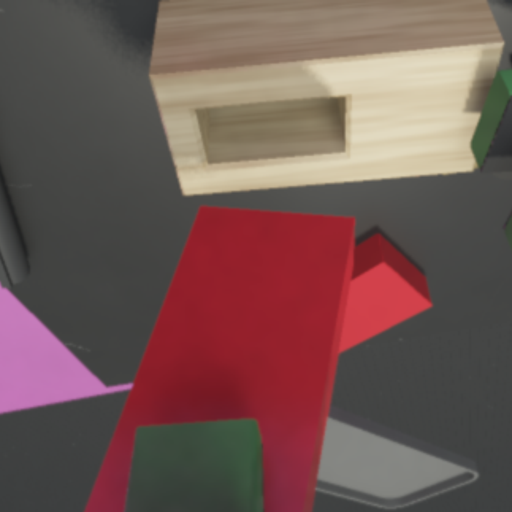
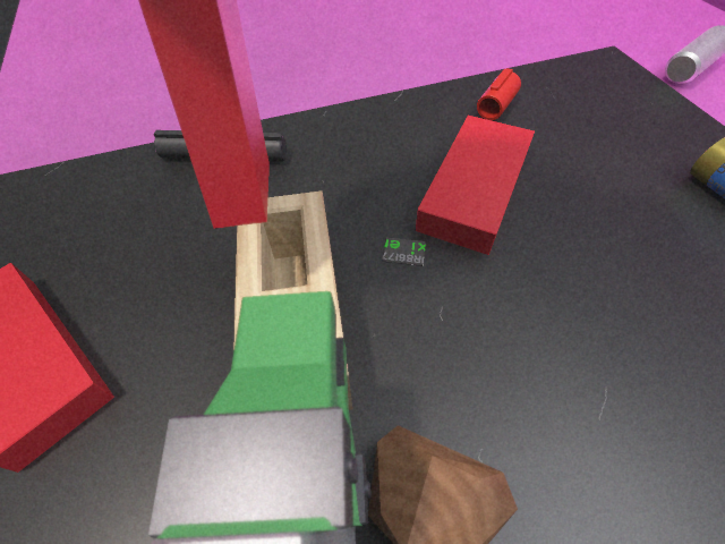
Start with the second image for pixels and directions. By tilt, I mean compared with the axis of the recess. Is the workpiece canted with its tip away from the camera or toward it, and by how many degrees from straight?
Tip toward the camera, 12°
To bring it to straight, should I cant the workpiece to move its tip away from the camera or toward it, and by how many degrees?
Tip away from the camera, 12°
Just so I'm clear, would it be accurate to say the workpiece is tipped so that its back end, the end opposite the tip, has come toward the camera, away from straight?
No
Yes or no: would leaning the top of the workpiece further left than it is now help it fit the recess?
yes
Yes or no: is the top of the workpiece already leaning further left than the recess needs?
no
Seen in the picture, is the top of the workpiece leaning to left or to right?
right
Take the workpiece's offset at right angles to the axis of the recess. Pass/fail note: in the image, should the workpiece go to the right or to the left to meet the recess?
To the right
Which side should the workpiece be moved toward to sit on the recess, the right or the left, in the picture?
right
